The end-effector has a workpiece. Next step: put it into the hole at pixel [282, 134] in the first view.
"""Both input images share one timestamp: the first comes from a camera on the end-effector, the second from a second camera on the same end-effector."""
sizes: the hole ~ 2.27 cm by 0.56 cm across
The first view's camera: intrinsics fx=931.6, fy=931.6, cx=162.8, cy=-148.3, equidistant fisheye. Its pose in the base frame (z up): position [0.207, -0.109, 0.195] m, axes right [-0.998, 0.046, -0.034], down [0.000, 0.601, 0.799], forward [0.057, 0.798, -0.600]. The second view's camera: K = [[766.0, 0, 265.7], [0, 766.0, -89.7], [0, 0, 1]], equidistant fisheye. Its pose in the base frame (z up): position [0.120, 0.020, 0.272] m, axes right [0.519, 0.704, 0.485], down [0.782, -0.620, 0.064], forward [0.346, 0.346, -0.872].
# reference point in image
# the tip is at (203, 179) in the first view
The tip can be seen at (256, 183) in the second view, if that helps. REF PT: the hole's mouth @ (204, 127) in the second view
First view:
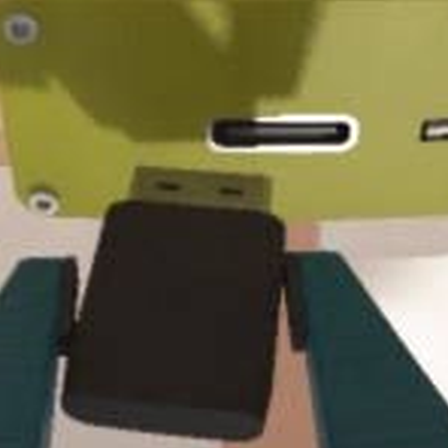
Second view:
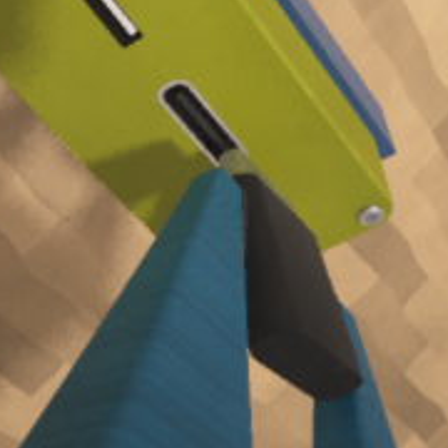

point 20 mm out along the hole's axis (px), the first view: (288, 221)
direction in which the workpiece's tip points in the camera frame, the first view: [0.15, -0.47, 0.87]
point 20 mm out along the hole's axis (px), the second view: (204, 196)
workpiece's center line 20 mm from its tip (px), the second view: (278, 260)
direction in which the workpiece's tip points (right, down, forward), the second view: [-0.19, -0.40, 0.90]
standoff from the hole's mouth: 7 mm
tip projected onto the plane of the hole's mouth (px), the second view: (254, 160)
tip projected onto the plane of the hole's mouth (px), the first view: (203, 150)
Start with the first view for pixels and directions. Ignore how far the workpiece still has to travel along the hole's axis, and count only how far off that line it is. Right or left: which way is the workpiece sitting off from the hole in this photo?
left
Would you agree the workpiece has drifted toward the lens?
No
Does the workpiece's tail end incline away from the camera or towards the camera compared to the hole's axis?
away
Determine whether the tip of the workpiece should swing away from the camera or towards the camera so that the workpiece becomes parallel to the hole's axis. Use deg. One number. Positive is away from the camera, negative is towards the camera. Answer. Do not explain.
5
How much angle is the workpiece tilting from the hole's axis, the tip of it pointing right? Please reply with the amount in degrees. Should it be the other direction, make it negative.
6
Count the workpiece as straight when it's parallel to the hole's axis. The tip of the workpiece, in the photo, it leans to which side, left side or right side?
right
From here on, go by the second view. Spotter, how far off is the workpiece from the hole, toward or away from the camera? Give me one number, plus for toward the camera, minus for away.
-9 mm
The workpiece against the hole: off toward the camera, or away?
away
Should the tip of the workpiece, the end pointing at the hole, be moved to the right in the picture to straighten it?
Yes
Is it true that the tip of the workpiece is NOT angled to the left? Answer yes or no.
no
